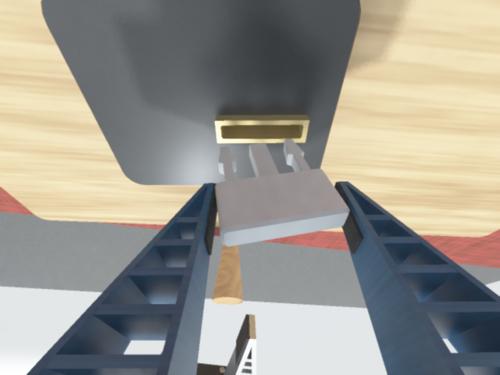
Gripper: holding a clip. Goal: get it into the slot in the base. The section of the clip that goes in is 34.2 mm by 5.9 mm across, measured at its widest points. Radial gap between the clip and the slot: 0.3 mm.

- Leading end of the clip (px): (256, 148)
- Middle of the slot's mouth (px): (261, 132)
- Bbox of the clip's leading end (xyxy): [220, 138, 292, 158]
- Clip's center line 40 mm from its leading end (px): (284, 222)
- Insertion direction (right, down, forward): [0.00, -0.68, 0.73]
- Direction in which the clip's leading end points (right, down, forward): [-0.18, -0.67, 0.72]
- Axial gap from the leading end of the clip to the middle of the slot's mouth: 0.5 cm
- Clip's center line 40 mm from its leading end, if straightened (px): (260, 224)
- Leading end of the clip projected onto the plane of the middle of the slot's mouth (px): (256, 142)
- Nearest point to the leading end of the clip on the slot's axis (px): (262, 138)
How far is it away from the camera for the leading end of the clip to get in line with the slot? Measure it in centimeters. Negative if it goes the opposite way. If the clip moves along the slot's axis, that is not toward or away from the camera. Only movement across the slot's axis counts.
-0.5
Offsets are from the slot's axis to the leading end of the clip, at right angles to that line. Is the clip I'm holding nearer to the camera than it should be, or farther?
It's farther than it should be.
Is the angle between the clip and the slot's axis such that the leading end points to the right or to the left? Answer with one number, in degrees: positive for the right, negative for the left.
-11
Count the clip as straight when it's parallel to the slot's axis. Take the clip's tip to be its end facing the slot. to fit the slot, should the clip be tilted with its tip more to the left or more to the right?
right
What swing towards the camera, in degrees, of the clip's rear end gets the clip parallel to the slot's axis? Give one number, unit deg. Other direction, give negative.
1
